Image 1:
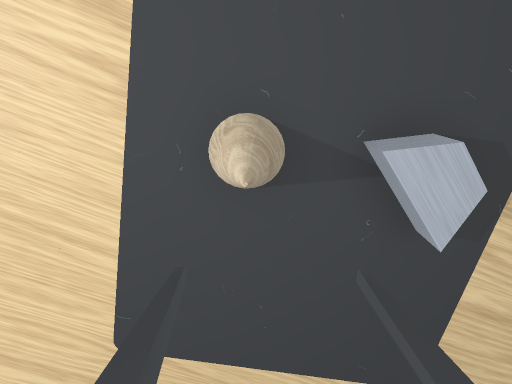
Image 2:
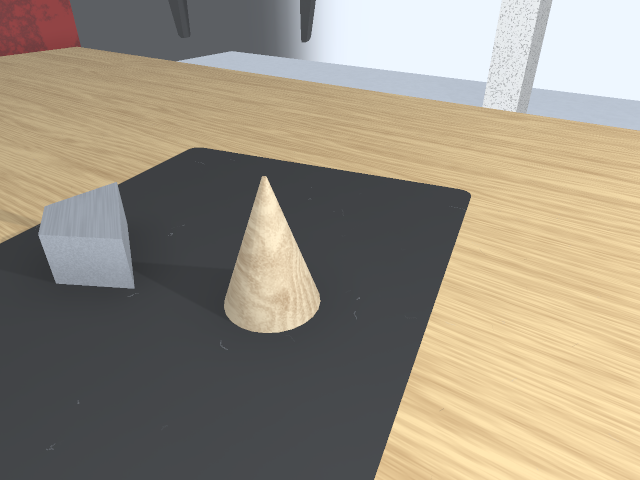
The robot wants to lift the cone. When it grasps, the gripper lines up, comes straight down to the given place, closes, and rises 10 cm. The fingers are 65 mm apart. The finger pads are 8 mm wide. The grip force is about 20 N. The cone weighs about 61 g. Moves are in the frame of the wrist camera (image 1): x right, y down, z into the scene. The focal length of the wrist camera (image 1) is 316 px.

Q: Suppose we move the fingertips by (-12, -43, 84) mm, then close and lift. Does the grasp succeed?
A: Yes.

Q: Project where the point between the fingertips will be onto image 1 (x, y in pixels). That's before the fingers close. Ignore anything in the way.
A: (247, 173)

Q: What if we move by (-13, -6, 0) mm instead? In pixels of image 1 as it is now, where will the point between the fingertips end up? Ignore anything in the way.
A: (236, 260)

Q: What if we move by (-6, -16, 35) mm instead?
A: (255, 224)

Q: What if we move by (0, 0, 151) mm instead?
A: (263, 228)

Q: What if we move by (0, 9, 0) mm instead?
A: (271, 300)

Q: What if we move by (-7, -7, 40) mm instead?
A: (254, 241)

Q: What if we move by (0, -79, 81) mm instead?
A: (265, 117)

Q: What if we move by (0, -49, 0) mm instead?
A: (271, 145)

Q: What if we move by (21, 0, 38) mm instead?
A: (309, 255)
